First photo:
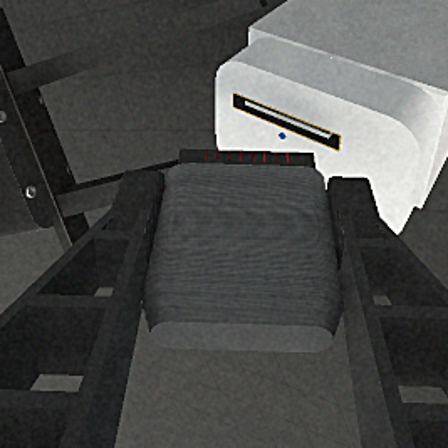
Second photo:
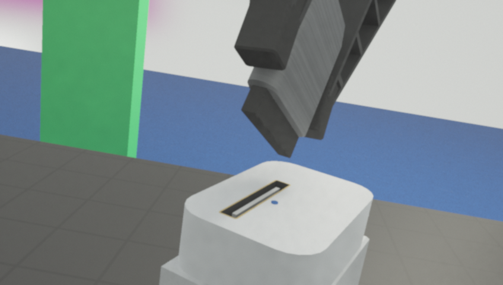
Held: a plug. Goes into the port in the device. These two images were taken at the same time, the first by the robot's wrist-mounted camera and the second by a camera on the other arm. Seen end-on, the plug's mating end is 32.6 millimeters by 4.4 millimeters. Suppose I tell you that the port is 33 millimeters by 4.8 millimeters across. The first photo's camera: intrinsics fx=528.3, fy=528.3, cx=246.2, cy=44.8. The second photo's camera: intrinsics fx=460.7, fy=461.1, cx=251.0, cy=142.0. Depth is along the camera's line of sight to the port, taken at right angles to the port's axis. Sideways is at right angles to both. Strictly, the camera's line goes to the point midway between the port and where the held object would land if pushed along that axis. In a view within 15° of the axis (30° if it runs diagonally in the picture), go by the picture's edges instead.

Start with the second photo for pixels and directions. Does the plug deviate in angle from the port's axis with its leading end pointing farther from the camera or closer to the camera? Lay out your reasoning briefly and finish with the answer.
If it were straight, the plug would be seen about 75° from end-on
It's seen about 104° from end-on
Its tail end leans 104 - 75 = 29° farther from the camera, so its leading end points closer to the camera
Final answer: closer
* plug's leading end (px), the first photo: [246, 156]
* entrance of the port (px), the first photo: [283, 120]
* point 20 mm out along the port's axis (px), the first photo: [242, 161]
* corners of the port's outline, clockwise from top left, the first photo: [233, 93], [340, 135], [338, 150], [233, 106]
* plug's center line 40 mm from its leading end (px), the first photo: [242, 307]
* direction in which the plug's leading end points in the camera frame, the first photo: [0.02, -0.49, 0.87]
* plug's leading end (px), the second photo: [268, 137]
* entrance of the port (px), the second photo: [258, 197]
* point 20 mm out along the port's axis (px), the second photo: [269, 130]
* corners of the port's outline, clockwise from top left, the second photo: [219, 212], [276, 180], [289, 184], [235, 218]
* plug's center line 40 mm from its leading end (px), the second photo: [319, 15]
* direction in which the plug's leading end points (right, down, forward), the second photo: [-0.39, 0.90, -0.22]
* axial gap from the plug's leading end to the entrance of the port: 18.0 mm
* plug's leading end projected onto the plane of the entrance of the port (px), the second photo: [257, 197]
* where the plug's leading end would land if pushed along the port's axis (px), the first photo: [283, 120]
